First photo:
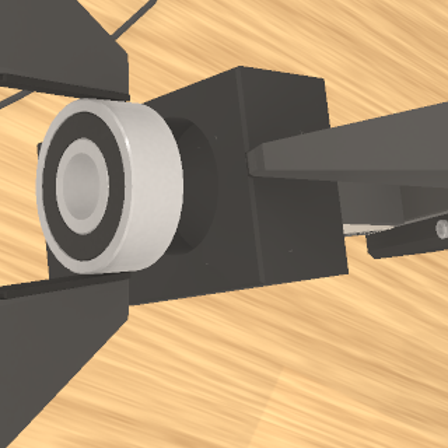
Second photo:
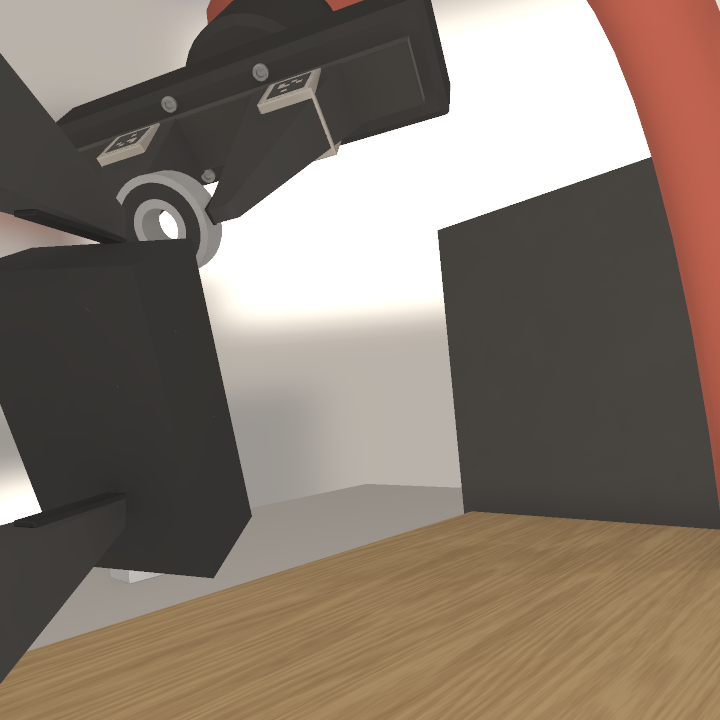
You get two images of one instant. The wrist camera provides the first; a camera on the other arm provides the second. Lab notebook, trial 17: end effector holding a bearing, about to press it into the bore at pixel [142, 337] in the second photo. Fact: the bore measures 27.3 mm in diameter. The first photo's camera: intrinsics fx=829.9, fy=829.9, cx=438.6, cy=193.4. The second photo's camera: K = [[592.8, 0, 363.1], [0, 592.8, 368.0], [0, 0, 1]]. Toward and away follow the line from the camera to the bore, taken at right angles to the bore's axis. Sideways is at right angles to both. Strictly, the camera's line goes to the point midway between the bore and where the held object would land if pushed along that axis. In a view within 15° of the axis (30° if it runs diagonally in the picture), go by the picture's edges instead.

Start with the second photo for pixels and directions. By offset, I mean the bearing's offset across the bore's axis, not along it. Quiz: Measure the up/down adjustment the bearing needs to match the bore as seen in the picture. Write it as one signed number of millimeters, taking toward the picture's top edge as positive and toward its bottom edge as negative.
-20.7 mm
